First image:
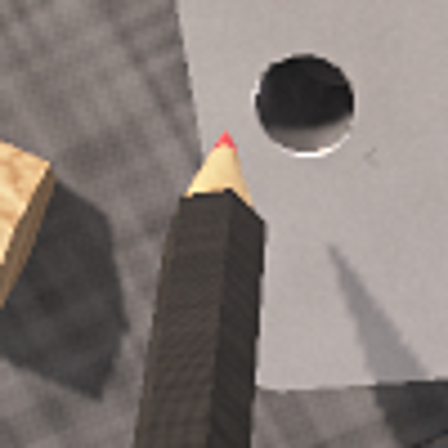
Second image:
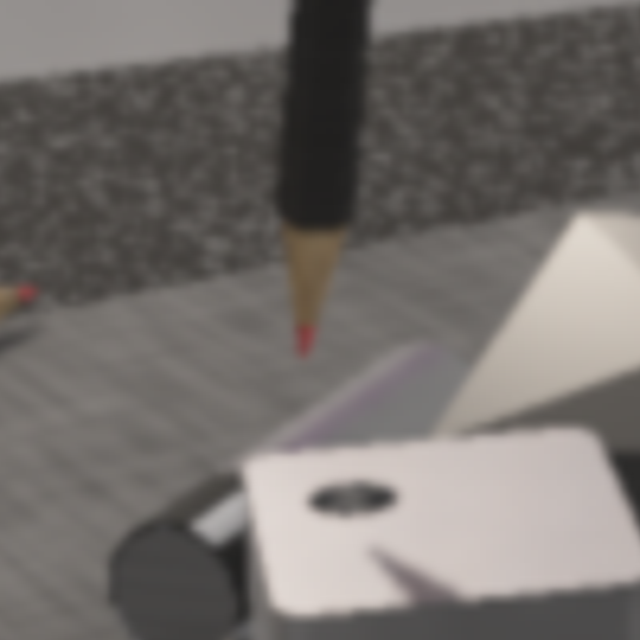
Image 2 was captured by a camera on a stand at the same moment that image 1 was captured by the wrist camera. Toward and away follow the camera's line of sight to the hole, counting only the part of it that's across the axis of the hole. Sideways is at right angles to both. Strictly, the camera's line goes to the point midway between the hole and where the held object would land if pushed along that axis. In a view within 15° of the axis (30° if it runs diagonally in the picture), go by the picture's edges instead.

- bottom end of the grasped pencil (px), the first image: (226, 136)
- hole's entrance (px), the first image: (304, 105)
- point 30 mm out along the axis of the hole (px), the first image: (249, 212)
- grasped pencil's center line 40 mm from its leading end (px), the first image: (196, 399)
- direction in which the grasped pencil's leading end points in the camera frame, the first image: [0.02, -0.59, 0.81]
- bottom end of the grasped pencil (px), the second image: (303, 355)
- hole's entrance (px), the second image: (353, 498)
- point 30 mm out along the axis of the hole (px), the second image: (340, 223)
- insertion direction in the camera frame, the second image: [0.02, 0.98, 0.22]
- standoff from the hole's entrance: 15.4 mm
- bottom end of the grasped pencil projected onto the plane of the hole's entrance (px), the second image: (310, 495)
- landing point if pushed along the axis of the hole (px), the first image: (256, 87)

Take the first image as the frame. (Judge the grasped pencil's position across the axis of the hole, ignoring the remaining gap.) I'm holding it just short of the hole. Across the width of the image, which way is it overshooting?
To the left.

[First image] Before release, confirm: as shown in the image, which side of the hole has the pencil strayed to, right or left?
Left

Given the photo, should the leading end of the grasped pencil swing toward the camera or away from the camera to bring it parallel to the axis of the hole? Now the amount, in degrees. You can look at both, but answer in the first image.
away, 5°

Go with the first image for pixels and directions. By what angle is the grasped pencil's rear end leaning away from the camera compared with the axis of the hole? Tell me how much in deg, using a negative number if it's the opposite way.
5

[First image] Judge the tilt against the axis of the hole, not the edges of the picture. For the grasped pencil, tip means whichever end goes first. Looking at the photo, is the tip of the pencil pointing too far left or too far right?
It's pointing too far left.

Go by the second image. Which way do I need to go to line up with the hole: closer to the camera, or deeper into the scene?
Closer to the camera.

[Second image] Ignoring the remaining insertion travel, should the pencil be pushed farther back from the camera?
No.

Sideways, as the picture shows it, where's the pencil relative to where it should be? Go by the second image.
Too far left

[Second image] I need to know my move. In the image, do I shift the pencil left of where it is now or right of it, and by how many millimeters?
Right of it, 4.4 mm
